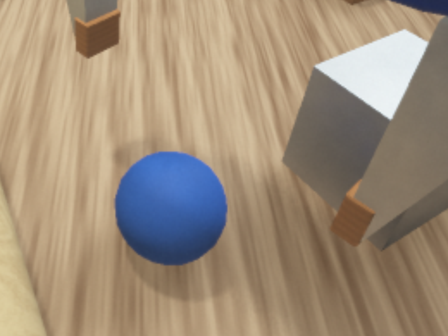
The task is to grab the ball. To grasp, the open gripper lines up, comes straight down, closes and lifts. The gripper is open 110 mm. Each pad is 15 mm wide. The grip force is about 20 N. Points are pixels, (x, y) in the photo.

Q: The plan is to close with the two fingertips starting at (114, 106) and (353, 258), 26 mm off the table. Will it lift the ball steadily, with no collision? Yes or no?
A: No
